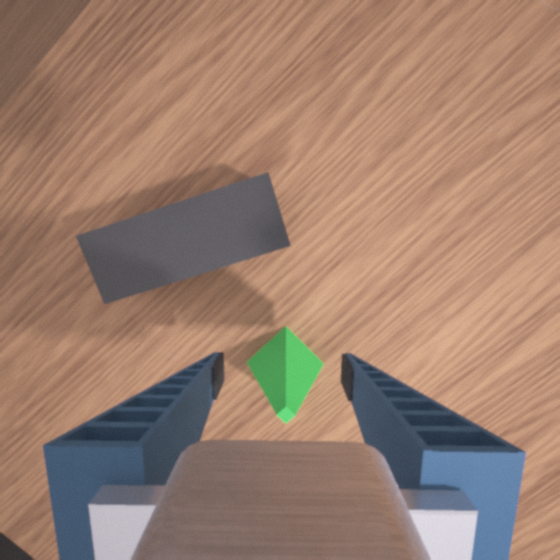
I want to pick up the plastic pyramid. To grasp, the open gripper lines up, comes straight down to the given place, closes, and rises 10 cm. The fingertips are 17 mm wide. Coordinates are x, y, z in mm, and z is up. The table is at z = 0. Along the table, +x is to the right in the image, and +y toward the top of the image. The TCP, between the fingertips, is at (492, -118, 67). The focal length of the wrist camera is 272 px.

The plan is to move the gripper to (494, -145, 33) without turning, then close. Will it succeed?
Yes

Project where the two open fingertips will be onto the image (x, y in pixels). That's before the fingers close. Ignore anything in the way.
(238, 380) and (331, 381)

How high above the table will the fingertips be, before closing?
33 mm
